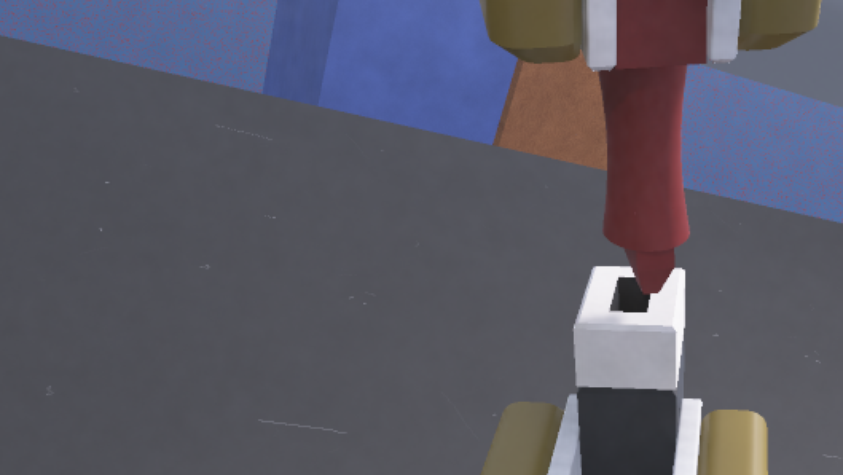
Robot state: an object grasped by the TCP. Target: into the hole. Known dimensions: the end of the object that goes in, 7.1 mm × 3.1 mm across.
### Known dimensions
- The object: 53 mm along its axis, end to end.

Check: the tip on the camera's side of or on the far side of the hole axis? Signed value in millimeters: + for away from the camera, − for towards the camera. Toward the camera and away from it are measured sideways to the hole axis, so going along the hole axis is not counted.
-3
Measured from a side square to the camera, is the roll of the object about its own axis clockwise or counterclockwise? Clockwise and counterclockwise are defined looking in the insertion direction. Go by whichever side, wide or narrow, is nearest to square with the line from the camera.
Counterclockwise
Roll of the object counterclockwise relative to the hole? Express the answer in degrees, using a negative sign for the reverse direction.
17.3
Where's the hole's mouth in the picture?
(632, 294)
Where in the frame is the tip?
(647, 286)
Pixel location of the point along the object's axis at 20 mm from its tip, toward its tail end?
(641, 39)
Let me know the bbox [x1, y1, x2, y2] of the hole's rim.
[608, 276, 654, 312]
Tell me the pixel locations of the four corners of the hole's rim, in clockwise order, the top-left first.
(618, 276), (654, 277), (647, 312), (608, 311)
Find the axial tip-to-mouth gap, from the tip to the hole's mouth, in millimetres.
2 mm
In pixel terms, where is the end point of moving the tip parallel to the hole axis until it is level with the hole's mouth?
(647, 310)
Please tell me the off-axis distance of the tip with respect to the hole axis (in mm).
4 mm
